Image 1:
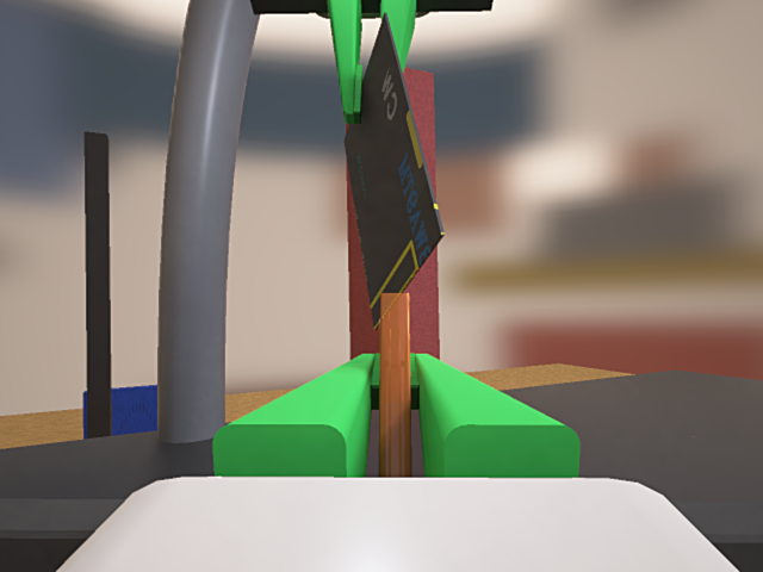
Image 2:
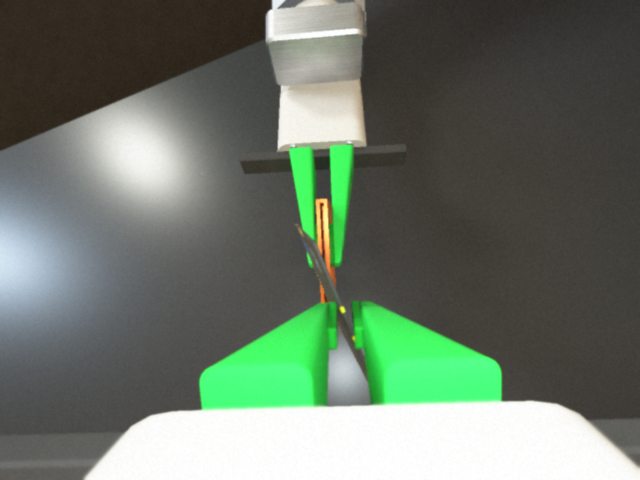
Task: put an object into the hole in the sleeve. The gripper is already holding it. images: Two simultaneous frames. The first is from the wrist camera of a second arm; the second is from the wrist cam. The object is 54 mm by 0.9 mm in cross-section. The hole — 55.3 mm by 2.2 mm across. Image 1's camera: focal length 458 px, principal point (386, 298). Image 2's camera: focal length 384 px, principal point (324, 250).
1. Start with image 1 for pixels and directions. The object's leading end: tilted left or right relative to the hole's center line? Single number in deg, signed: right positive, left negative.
9.5

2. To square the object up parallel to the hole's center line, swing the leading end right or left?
left

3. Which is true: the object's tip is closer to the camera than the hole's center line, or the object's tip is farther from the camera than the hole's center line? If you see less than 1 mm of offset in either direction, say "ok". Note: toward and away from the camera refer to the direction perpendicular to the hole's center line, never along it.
farther

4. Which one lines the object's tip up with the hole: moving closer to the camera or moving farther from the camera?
closer
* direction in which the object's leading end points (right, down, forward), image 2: [-0.13, -0.12, 0.98]
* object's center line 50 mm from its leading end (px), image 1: (377, 158)

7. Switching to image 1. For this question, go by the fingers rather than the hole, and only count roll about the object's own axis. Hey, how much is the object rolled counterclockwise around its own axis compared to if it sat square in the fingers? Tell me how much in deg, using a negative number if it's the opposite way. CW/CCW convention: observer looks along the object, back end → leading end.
19.6
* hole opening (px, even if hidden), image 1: (394, 338)
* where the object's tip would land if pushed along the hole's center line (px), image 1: (404, 347)
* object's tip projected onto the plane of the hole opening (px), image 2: (320, 272)

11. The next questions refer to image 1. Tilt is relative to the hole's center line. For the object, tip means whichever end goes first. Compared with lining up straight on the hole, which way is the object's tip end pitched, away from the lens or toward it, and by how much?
Toward the lens, 4.1°

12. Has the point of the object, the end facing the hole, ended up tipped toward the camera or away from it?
Toward the camera
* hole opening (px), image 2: (324, 255)
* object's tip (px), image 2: (318, 276)
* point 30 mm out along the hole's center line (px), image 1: (394, 234)
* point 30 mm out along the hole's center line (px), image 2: (321, 260)
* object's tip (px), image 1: (403, 290)
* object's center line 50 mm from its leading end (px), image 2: (334, 302)

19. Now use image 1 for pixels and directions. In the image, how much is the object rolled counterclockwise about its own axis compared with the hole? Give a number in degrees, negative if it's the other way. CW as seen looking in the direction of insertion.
19.9

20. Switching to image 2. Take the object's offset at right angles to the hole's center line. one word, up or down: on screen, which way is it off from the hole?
down

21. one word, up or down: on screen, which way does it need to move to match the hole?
up

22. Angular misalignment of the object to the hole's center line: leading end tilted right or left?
left

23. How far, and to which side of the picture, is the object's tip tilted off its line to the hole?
9.6° to the left
